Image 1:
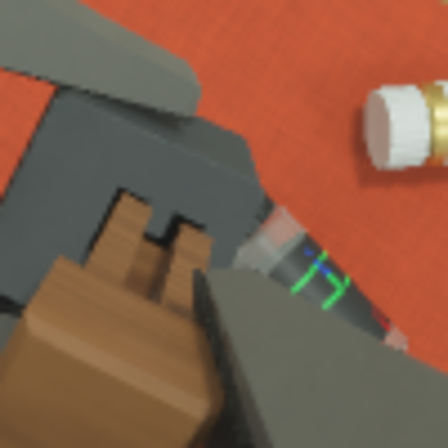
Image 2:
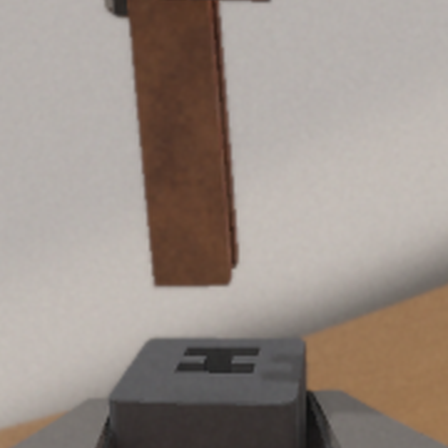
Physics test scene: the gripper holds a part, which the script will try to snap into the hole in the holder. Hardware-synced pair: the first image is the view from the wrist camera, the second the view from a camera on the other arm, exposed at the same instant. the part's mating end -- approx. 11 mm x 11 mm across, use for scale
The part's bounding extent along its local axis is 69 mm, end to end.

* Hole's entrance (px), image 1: (140, 248)
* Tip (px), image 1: (145, 258)
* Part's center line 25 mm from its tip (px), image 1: (125, 310)
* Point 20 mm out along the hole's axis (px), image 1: (139, 295)
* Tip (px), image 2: (197, 274)
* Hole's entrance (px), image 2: (218, 359)
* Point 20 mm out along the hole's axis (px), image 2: (213, 231)
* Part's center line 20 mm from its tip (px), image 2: (186, 142)
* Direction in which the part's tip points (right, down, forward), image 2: [0.08, 0.99, 0.11]
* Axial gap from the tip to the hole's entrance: 14 mm
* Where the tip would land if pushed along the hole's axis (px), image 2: (201, 360)
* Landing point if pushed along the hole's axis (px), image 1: (145, 228)
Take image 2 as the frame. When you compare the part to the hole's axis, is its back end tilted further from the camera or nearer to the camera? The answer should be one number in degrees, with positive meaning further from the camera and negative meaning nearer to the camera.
-5
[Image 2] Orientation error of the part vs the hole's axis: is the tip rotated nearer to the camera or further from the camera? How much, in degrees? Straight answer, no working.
5° further
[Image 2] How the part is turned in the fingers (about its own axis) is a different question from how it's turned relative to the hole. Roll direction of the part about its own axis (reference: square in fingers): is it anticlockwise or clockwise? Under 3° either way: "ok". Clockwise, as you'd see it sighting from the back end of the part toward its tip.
Clockwise
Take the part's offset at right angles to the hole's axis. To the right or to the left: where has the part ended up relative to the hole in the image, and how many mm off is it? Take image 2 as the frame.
To the left, 3 mm
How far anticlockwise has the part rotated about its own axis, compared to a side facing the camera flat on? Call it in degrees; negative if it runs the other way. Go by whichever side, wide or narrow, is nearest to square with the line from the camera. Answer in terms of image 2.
-12
